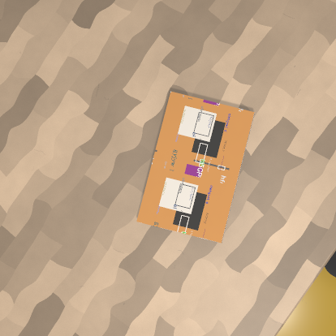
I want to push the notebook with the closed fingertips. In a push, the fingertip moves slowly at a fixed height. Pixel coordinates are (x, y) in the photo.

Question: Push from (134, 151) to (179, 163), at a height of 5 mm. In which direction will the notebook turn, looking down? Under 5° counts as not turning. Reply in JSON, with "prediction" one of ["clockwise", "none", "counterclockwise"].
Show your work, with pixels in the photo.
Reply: In the photo, it goes mostly right.
The center of mass is at (196, 167).
The push's line passes through the center of mass.
Pushing right, through the center of mass, slides it with almost no turn.
Answer: {"prediction": "none"}
